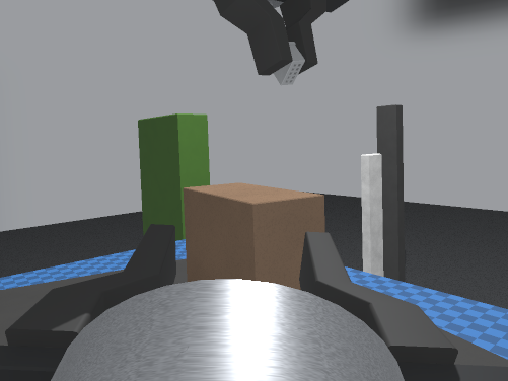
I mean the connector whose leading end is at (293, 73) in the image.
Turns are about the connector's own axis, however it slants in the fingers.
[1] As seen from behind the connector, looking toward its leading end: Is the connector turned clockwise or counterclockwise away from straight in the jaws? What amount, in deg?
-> clockwise, 10°

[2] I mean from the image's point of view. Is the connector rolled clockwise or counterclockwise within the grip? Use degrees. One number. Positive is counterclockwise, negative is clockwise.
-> 10

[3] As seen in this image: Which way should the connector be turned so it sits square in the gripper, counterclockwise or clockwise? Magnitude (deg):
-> clockwise, 10°
